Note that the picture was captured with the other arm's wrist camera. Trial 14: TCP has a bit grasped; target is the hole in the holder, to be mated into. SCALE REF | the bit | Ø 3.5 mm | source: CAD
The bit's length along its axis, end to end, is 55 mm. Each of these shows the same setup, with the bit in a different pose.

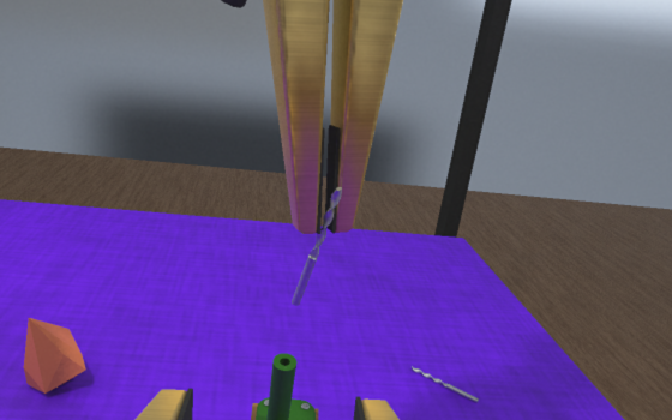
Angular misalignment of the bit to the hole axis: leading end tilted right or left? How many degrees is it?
Left, 10°

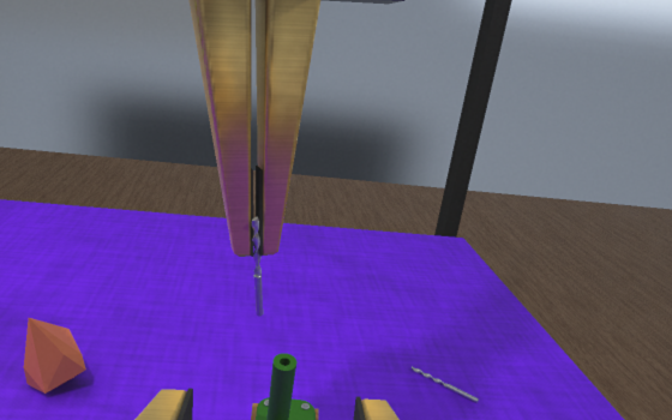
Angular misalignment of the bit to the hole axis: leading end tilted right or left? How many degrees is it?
Right, 5°

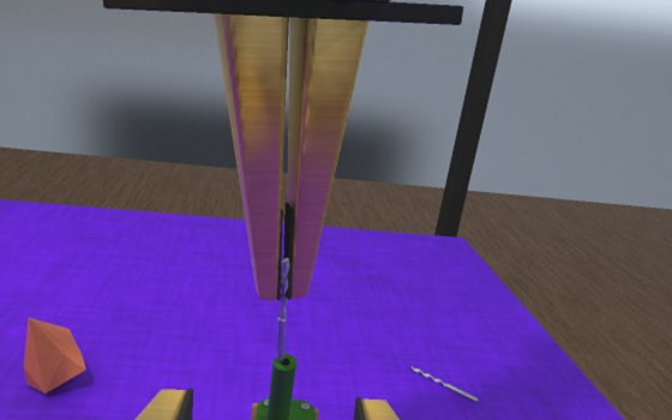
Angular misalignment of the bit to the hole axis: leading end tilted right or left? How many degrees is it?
Right, 2°

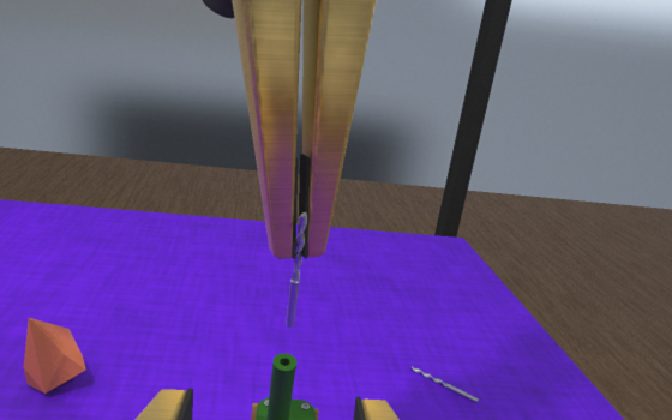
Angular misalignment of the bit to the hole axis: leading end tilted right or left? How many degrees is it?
0°

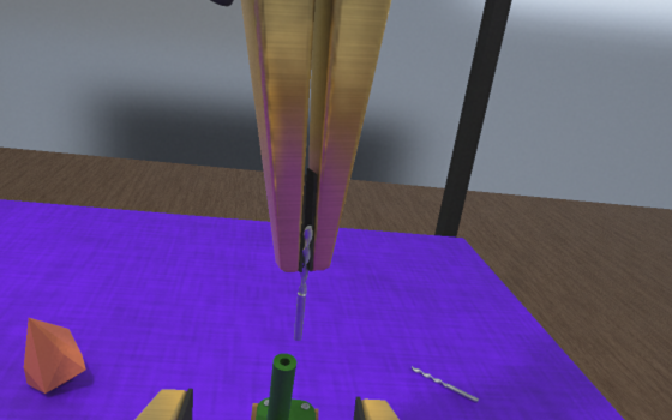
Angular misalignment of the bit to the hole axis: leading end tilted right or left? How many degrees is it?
Right, 2°

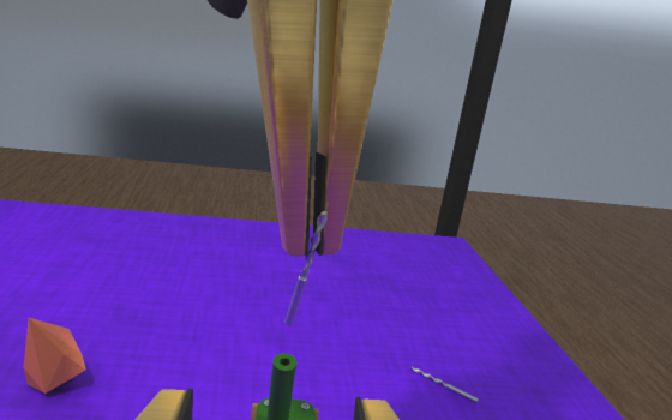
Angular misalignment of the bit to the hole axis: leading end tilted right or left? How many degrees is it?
Left, 8°
